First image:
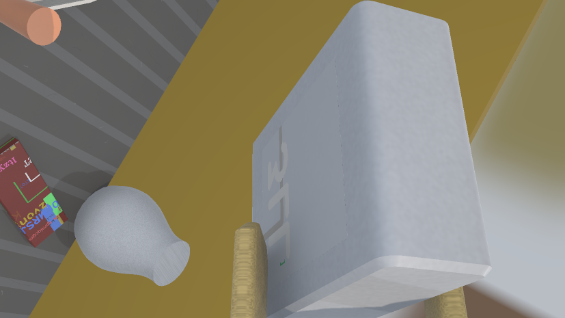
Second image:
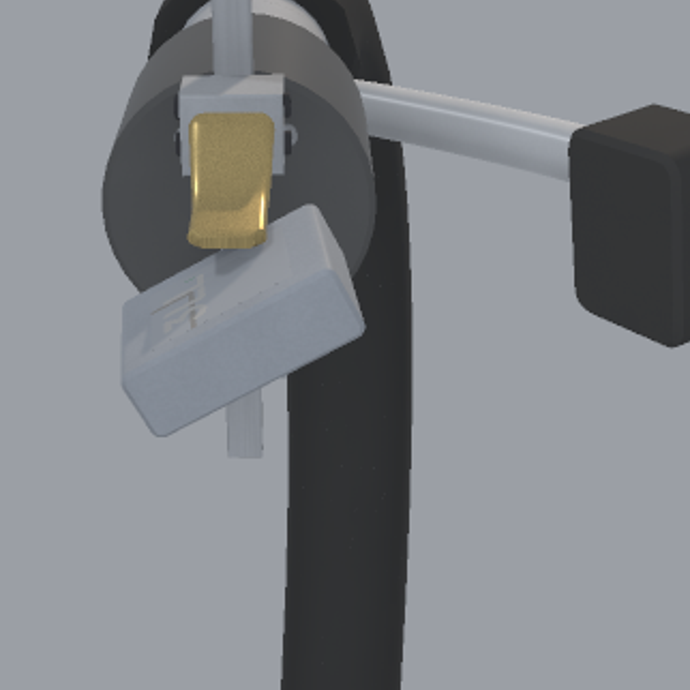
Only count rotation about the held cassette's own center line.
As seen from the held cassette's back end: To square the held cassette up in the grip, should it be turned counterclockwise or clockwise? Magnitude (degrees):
counterclockwise, 27 degrees

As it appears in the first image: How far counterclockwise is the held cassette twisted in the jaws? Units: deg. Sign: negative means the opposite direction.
-27

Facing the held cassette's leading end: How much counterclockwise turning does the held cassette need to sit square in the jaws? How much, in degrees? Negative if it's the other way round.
-27

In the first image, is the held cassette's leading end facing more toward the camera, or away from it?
away

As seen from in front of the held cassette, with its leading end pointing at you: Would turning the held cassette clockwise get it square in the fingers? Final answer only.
yes
